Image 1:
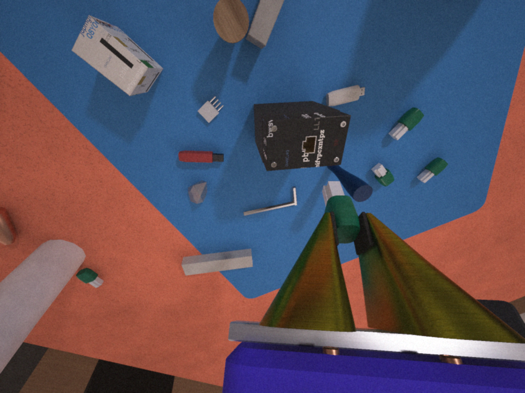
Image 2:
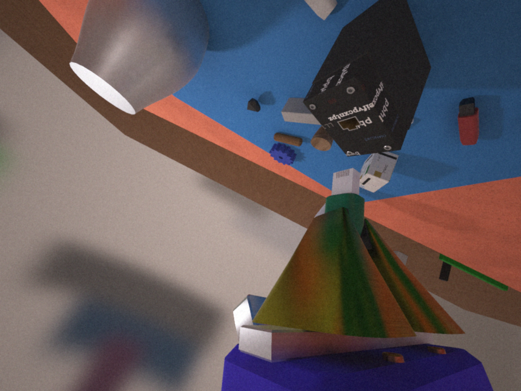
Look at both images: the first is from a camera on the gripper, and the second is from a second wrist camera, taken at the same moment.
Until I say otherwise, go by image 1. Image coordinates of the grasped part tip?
[331, 188]
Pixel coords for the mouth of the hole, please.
[310, 144]
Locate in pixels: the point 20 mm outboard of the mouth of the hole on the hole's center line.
[320, 154]
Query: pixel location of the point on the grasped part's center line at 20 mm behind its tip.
[339, 212]
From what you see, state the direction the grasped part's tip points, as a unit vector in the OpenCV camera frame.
[0.07, -0.69, 0.72]
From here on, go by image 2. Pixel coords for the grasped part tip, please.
[346, 172]
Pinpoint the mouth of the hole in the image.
[349, 123]
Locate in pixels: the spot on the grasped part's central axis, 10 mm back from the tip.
[345, 189]
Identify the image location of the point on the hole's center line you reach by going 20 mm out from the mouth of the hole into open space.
[338, 147]
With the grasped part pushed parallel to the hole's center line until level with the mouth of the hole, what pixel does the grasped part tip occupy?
[370, 116]
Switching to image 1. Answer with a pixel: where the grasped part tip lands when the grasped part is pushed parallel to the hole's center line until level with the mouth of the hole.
[309, 162]
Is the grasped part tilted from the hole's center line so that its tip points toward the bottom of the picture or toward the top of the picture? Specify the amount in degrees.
Up, 11.8°
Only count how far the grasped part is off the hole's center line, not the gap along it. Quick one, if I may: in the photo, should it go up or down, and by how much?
Up, 14 mm
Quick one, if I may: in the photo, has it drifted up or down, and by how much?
Down, 14 mm
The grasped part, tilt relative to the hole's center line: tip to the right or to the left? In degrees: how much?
Right, 10.8°
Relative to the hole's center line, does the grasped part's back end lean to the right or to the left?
Left
